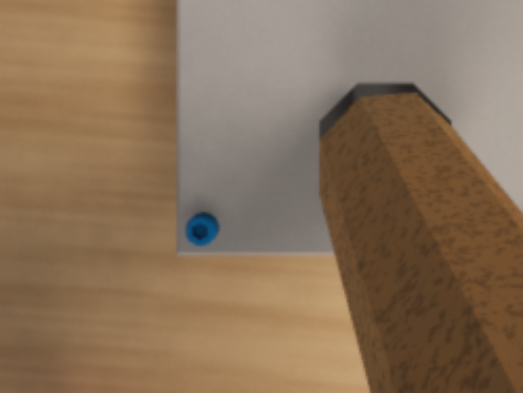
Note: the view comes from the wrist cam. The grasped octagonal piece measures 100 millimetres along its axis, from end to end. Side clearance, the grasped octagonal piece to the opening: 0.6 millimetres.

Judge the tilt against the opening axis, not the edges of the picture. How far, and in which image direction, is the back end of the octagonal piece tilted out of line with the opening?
20° to the right

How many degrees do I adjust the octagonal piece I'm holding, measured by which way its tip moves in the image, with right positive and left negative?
20°

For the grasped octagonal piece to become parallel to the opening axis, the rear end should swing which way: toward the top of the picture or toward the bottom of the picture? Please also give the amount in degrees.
1° up

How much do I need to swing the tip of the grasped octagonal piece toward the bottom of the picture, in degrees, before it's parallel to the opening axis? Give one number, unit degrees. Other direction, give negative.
+1

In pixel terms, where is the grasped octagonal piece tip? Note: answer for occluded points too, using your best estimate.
(386, 159)

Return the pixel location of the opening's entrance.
(385, 149)

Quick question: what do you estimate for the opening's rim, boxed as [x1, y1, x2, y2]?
[319, 82, 451, 215]

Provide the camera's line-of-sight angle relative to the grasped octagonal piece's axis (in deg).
21

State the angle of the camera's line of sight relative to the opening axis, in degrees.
20

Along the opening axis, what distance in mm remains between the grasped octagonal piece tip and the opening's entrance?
6.5 mm

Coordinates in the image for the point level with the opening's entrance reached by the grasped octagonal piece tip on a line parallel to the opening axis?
(393, 148)

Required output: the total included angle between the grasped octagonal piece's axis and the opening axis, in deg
20
